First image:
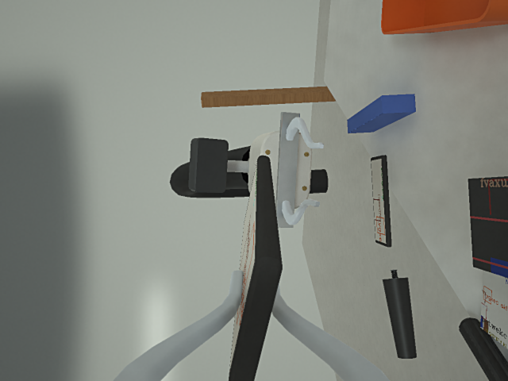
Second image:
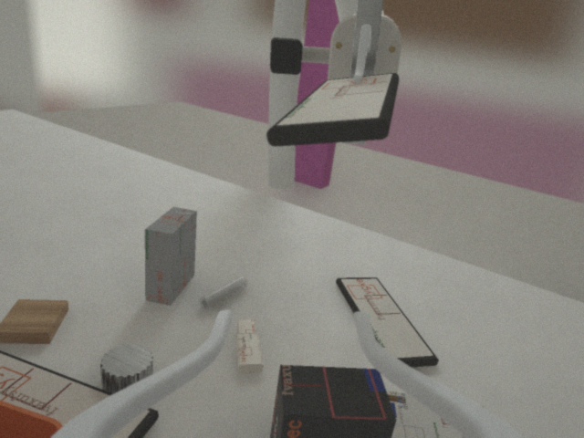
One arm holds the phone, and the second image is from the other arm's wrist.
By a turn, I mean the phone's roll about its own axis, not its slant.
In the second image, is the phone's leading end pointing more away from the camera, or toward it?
toward
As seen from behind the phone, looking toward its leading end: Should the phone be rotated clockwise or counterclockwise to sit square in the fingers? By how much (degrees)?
counterclockwise, 10.7°
